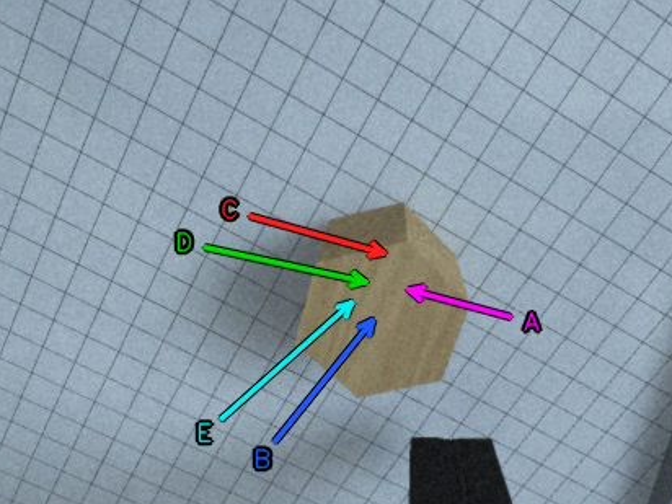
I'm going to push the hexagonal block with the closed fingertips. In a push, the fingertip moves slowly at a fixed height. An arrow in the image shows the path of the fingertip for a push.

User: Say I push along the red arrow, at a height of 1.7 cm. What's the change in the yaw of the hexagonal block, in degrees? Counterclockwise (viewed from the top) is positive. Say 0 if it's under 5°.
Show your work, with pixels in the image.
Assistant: The push goes from (250, 216) to (383, 253).
In the image, it goes mostly right.
The center of mass is at (381, 295).
The push's line passes above the center of mass.
Pushing right, above the center of mass, turns it clockwise.
Answer: -36
